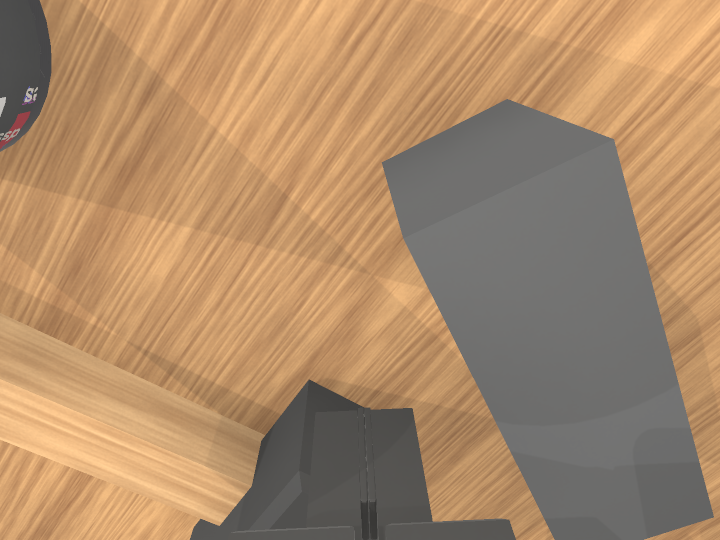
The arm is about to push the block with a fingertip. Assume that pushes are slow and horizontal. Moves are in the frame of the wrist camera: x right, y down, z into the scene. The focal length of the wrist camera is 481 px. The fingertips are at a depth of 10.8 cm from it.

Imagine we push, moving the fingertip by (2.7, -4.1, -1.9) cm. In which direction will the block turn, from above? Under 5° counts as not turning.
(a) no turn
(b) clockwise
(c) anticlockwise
b

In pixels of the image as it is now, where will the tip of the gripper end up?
(510, 239)

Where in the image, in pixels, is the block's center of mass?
(536, 327)

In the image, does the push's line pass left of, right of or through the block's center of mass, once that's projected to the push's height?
Left of it

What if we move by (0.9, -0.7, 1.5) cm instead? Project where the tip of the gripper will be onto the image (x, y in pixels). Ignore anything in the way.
(398, 378)

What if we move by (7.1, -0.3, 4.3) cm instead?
(589, 373)

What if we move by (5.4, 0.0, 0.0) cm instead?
(605, 425)

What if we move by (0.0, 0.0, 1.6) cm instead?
(364, 404)

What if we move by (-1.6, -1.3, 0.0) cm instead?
(293, 365)

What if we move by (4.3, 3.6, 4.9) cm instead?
(495, 485)
